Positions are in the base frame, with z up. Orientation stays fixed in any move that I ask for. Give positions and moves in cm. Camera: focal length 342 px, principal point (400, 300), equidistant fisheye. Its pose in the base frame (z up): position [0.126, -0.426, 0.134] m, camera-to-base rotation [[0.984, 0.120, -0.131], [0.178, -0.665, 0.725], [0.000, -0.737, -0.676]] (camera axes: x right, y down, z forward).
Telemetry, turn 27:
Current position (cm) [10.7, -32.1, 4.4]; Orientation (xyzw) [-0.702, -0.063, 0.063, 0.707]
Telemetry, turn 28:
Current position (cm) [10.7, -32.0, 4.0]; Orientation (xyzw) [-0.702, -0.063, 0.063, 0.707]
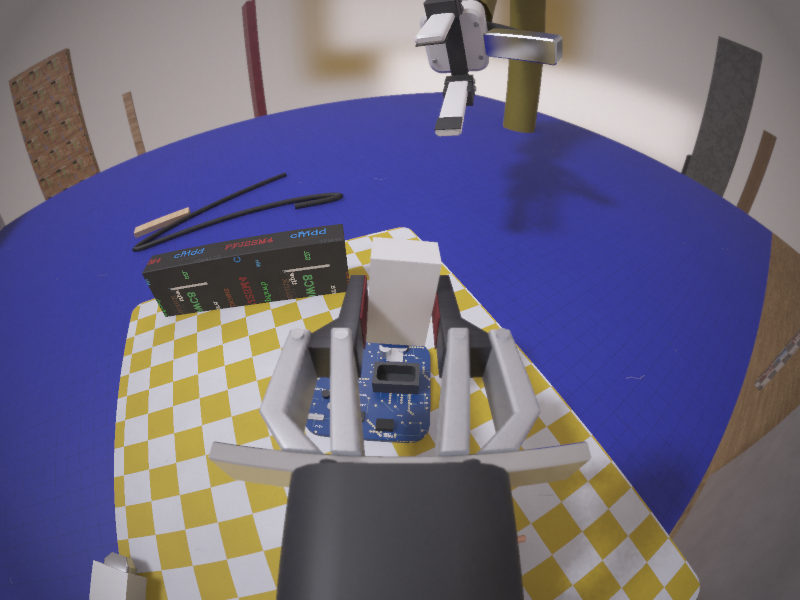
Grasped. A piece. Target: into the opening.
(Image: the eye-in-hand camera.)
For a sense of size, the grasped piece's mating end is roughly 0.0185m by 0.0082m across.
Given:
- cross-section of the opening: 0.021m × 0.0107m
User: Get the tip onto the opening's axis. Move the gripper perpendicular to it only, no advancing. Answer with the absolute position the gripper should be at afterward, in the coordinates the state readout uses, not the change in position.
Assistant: [10.7, -31.4, 4.0]
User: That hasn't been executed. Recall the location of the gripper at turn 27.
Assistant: [10.7, -32.1, 4.4]
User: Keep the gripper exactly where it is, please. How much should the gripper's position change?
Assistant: [0.0, 0.0, 0.0]
